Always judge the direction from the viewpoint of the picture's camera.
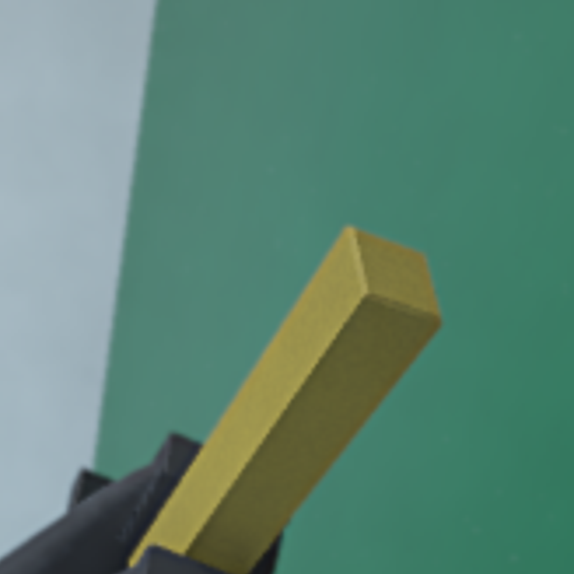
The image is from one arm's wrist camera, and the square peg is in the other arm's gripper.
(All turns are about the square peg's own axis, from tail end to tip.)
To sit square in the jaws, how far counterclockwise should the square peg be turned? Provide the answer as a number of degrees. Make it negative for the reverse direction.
-15
